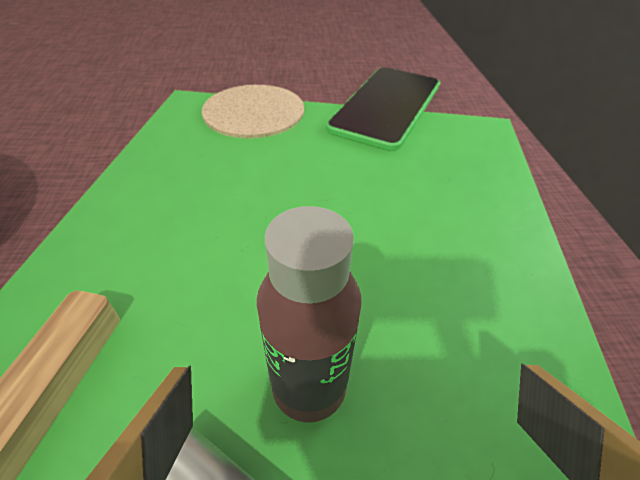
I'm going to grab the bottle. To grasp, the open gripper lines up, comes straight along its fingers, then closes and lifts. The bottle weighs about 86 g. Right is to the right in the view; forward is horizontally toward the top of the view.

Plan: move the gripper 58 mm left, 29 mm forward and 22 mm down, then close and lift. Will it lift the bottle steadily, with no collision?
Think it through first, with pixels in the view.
Open fingertips: (77, 342) and (332, 341)
Their height above the table: 57 mm
Way in: a finger hits the bottle at (337, 337).
Answer: No.
